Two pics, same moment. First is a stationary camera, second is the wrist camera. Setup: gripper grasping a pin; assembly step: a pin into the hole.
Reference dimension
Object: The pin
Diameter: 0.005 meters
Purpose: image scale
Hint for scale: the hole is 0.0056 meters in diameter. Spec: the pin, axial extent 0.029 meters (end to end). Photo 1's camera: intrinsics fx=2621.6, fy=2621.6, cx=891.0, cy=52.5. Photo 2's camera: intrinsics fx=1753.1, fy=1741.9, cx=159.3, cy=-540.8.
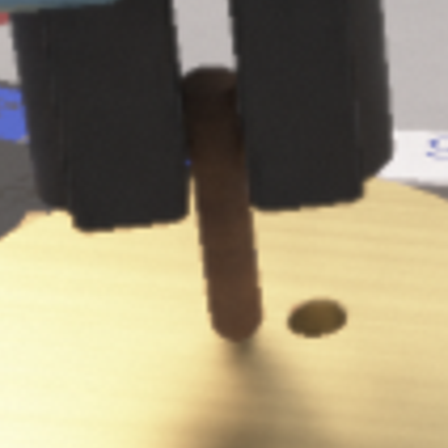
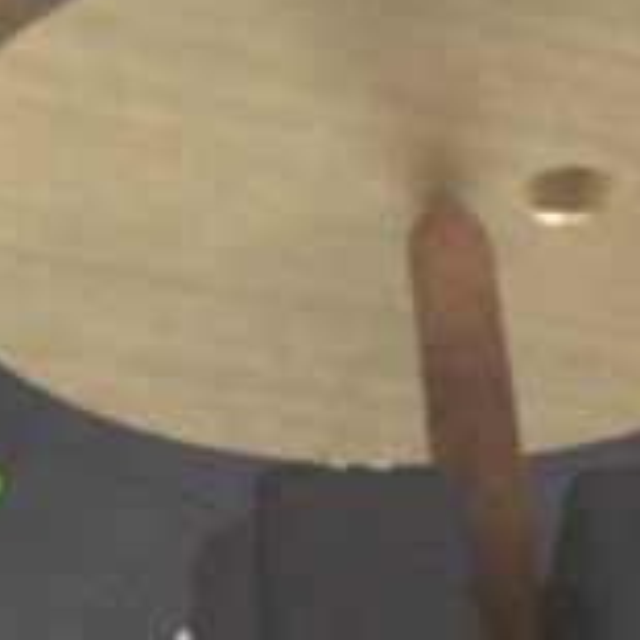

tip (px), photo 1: (238, 335)
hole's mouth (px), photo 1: (316, 317)
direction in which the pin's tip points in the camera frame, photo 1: [-0.04, 0.84, 0.53]
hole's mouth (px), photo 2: (569, 194)
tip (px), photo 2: (444, 209)
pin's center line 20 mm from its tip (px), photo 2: (492, 582)
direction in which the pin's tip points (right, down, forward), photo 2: [0.01, -0.60, 0.80]
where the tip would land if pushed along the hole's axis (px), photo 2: (444, 207)
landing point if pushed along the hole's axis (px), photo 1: (238, 336)

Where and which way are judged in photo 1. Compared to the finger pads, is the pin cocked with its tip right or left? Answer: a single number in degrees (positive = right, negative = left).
0.0

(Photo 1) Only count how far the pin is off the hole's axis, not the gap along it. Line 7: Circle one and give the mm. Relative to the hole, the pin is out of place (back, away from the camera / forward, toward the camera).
Forward, toward the camera, 1.4 mm

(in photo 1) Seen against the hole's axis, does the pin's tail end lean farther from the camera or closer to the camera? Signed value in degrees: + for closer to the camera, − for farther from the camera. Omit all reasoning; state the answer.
0.0

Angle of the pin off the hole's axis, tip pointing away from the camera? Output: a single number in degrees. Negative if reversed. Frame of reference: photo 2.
0.0
